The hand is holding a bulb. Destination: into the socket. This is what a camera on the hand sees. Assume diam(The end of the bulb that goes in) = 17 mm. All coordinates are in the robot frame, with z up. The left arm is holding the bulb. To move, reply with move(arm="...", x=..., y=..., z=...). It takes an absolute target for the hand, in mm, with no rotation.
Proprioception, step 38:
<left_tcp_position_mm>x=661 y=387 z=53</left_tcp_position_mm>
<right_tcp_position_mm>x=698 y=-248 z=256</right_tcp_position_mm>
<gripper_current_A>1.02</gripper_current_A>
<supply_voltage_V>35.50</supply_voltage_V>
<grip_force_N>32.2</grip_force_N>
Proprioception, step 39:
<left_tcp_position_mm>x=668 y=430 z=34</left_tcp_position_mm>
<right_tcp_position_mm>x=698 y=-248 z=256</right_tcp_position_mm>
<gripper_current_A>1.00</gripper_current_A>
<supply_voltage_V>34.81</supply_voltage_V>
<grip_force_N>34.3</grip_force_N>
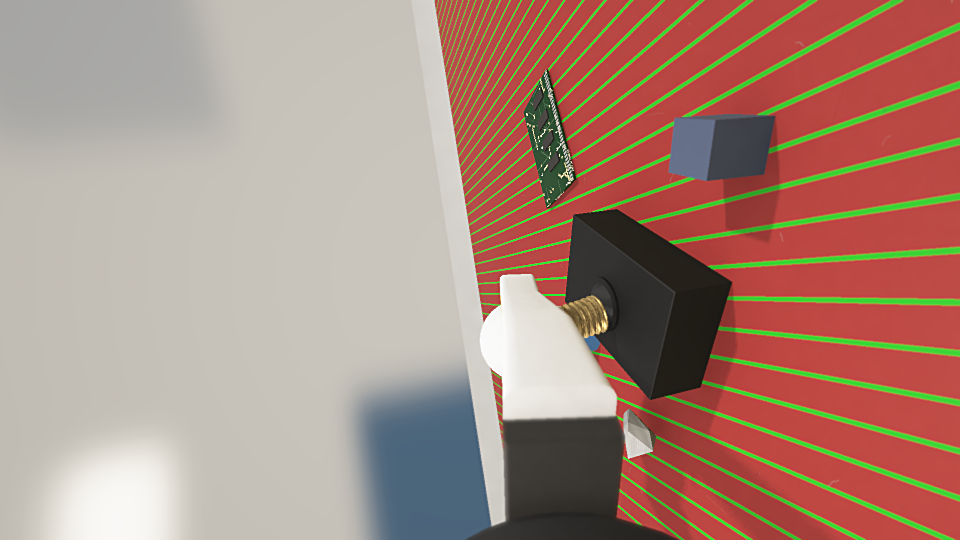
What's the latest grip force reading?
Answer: 34.3 N
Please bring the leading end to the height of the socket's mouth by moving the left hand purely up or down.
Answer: move(arm="left", x=668, y=430, z=33)
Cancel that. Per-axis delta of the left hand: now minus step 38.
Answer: x=7 y=43 z=-19
